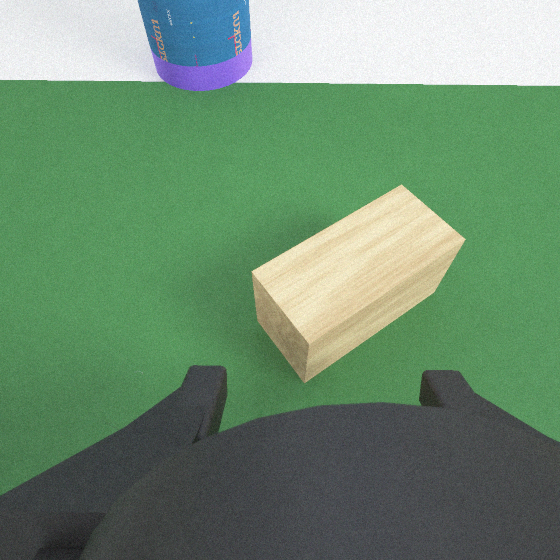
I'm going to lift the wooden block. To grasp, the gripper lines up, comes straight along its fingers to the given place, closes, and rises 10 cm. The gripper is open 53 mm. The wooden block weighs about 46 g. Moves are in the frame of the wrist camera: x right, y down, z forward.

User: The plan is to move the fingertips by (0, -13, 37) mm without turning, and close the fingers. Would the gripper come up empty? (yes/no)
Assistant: yes

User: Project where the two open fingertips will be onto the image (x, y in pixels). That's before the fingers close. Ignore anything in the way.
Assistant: (240, 322) and (386, 325)
